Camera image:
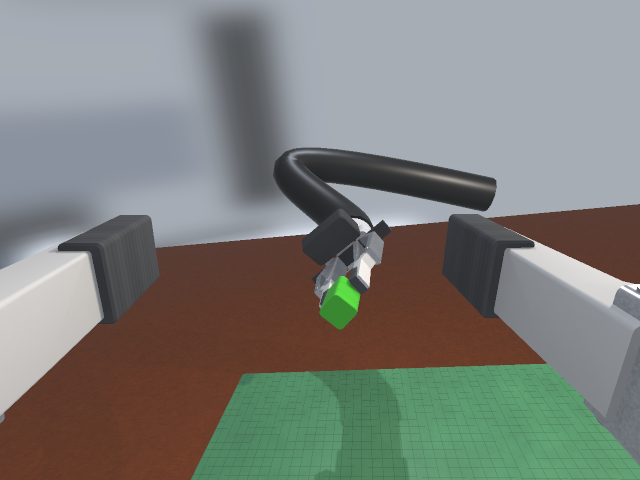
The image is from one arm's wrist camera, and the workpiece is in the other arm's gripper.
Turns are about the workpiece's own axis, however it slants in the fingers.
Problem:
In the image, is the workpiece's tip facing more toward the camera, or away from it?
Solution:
Toward

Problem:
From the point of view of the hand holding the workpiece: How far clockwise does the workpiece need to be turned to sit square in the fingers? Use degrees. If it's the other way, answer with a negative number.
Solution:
-10
